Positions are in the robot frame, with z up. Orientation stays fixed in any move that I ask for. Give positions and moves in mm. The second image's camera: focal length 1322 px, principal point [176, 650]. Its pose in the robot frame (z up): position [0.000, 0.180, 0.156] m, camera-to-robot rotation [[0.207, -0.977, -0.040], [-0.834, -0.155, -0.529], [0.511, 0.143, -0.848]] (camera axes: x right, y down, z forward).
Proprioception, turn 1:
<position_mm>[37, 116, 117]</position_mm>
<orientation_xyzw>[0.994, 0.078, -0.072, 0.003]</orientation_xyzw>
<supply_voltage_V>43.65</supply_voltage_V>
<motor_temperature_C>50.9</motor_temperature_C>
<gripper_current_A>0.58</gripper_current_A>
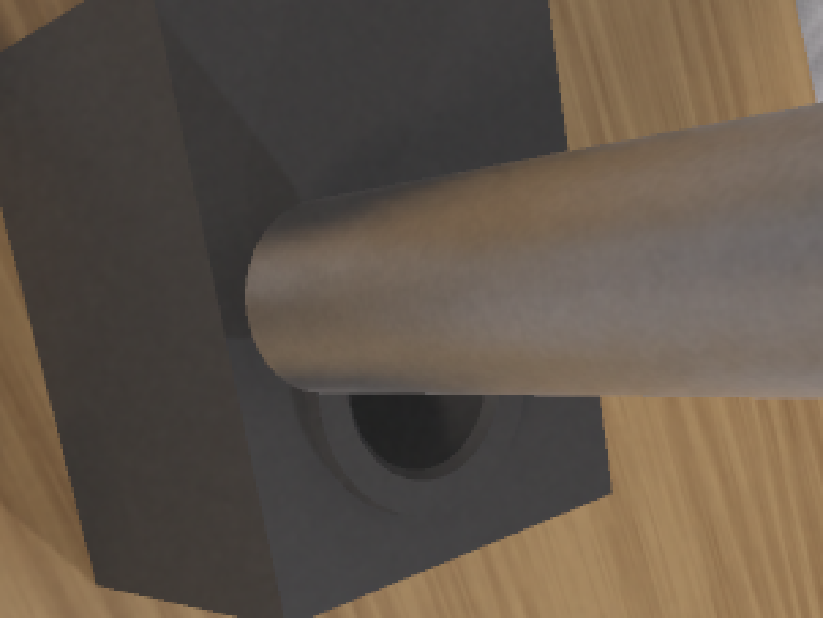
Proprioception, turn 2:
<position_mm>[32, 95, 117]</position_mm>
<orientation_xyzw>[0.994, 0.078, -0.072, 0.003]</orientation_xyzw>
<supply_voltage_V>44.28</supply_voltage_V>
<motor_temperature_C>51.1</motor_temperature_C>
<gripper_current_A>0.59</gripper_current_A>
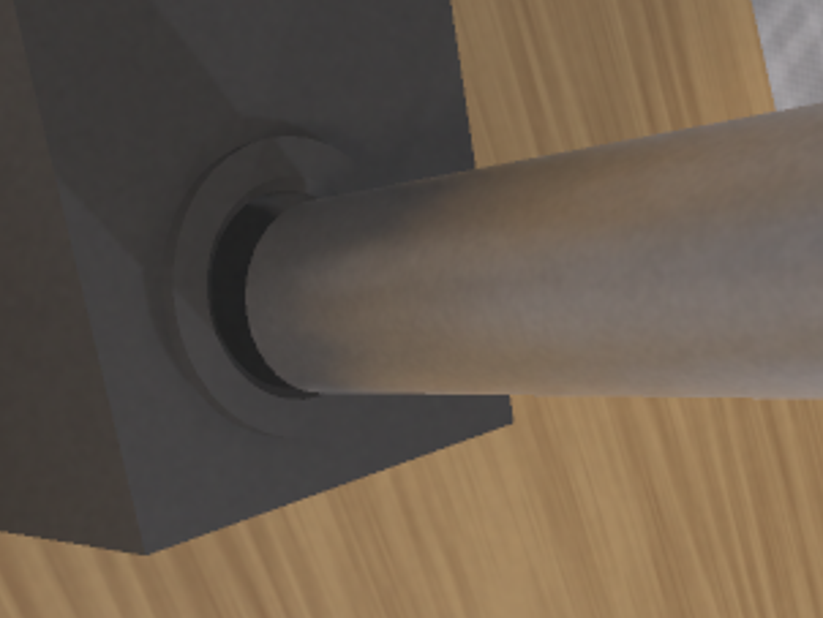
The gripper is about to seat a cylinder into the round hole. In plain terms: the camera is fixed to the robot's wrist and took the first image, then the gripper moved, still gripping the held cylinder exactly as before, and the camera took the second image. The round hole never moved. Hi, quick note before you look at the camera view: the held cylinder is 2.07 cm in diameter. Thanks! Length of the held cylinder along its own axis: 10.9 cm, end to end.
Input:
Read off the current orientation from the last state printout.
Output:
[0.994, 0.078, -0.072, 0.003]
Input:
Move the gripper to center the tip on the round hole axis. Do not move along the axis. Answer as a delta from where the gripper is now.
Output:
[1, 0, 0]
